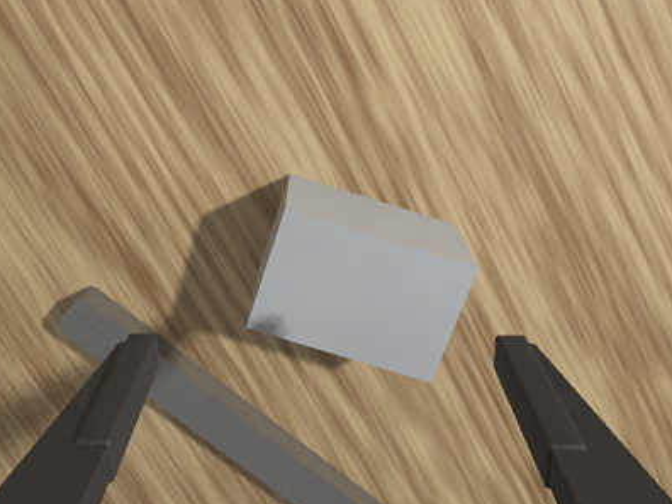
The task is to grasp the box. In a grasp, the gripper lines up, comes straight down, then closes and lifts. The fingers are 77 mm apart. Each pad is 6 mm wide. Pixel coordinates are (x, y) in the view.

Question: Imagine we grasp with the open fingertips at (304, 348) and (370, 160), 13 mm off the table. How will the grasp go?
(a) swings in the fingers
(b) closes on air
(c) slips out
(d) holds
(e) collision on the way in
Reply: d
